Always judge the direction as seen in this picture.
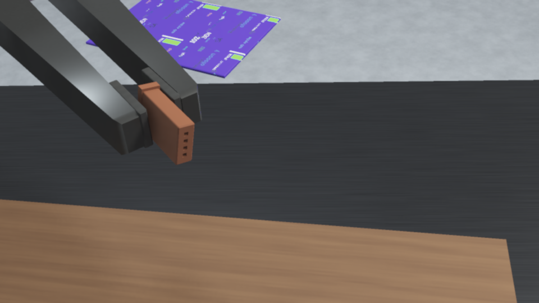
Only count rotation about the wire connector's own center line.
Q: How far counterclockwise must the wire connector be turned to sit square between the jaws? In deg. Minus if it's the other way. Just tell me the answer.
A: 11
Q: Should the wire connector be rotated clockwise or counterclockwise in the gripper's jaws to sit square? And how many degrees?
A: counterclockwise, 11°
